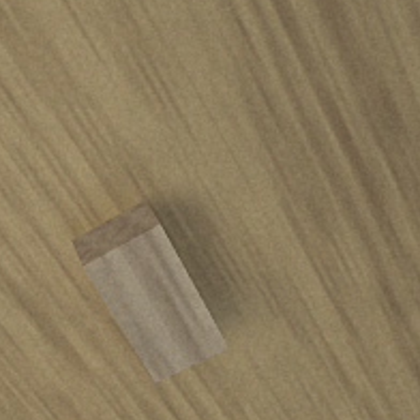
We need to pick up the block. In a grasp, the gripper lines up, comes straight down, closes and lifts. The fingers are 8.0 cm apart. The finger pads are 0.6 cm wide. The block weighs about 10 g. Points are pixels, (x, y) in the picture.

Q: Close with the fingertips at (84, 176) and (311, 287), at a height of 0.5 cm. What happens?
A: It slips out as the fingers close.
